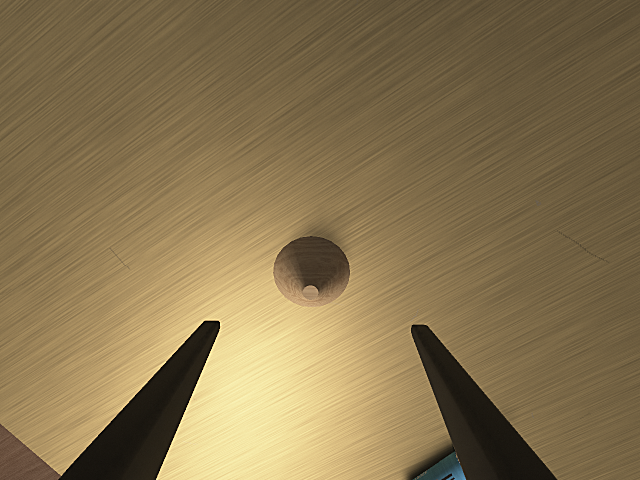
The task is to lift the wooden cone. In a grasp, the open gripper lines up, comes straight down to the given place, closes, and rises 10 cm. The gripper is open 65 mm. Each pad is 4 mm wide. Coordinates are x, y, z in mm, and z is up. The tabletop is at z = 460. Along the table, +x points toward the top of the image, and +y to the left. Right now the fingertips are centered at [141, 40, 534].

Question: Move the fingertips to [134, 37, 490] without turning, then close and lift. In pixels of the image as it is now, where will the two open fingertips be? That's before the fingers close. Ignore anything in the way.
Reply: [253, 286] and [392, 289]

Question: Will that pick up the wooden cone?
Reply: No

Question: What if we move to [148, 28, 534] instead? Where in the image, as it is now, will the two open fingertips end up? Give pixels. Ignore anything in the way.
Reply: [255, 305] and [449, 309]

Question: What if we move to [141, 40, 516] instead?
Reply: [232, 300] and [399, 303]

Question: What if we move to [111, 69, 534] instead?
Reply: [147, 395] and [325, 398]

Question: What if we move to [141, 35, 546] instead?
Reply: [225, 343] and [436, 347]

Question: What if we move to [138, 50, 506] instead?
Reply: [215, 294] and [370, 297]

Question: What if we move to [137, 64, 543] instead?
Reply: [139, 348] and [343, 352]
